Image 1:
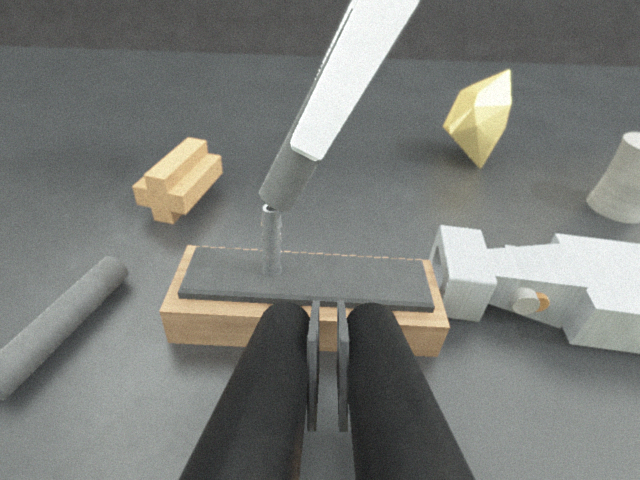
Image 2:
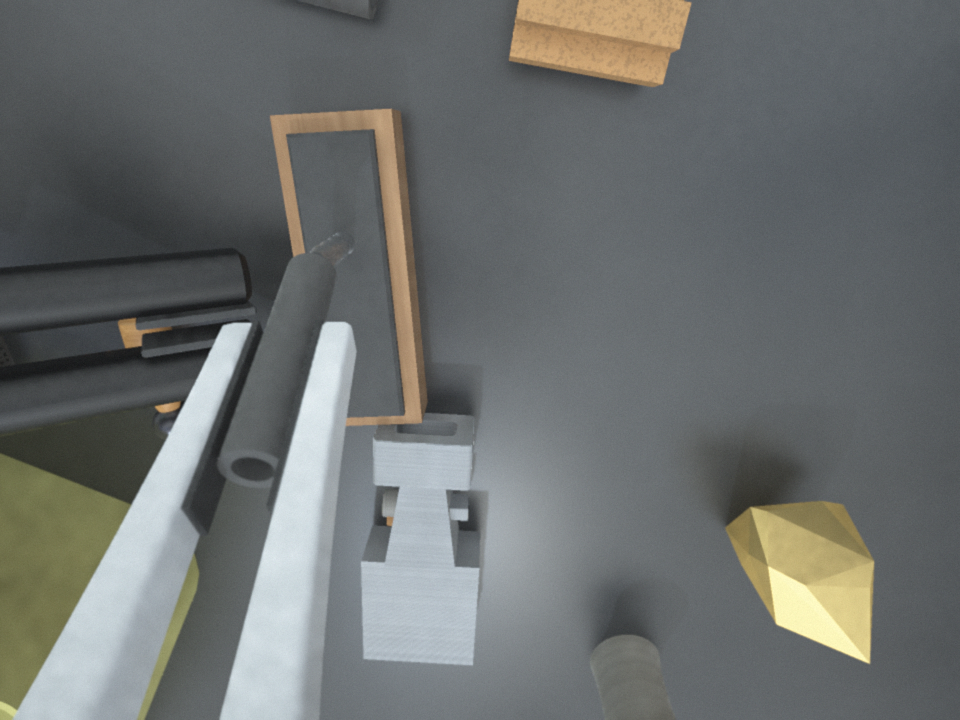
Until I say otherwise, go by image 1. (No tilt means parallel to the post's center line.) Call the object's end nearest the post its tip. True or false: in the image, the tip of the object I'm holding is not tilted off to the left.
False
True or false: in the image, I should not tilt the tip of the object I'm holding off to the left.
True
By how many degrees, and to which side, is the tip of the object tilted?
23.9° to the left
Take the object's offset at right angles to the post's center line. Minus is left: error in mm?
1 mm
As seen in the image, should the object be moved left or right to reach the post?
Left
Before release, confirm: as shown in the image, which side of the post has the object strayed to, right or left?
Right
